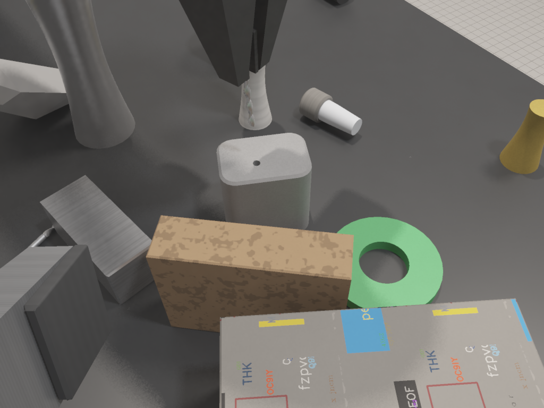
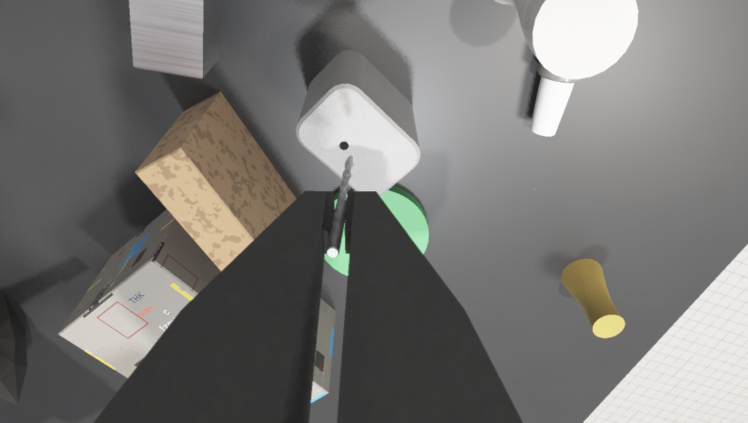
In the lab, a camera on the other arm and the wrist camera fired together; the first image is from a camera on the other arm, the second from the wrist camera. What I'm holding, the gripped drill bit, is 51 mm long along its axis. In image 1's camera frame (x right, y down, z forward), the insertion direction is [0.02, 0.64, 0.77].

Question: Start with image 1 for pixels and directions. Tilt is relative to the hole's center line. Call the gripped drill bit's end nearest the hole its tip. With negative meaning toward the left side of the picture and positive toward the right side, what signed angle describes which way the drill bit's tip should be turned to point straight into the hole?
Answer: -4°

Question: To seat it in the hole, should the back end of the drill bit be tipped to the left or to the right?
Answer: right

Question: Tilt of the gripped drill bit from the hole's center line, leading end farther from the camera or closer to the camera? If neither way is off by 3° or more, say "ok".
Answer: ok

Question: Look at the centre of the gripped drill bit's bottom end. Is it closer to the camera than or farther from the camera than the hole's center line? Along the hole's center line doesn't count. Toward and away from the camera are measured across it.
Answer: farther

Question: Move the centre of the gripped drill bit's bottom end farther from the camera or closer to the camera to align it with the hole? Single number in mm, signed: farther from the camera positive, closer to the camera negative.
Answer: -5
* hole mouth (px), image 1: [256, 163]
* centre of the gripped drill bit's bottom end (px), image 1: [252, 124]
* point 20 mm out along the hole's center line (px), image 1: [254, 128]
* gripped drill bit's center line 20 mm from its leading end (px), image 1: [246, 85]
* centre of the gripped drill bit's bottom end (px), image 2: [350, 159]
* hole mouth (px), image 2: [344, 145]
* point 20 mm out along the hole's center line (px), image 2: [341, 173]
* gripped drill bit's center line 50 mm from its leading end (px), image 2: [333, 250]
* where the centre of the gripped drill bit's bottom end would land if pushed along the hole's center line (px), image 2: [352, 135]
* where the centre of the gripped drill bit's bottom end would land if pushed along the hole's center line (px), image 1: [254, 155]
